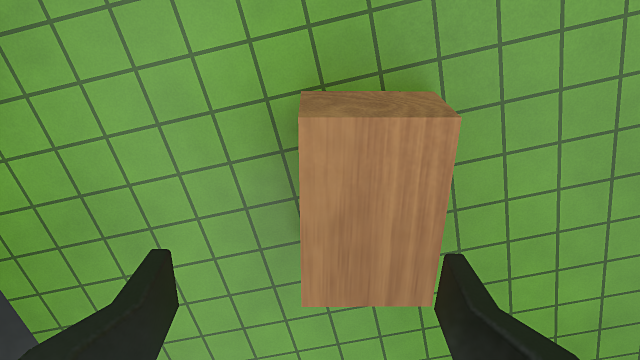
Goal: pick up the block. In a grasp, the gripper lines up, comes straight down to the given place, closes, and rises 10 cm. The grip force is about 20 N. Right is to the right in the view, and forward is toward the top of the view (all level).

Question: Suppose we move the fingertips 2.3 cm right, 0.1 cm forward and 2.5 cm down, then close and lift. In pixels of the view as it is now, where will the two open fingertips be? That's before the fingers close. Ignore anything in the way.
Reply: [262, 230] and [485, 234]

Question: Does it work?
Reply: No.

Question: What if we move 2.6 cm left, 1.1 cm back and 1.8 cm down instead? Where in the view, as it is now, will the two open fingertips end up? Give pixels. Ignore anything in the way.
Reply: [120, 271] and [348, 274]

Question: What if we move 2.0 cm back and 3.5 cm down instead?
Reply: [209, 262] and [408, 265]

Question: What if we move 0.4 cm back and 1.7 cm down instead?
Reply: [191, 255] and [424, 259]

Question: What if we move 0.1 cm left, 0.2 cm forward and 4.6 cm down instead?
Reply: [207, 200] and [406, 203]
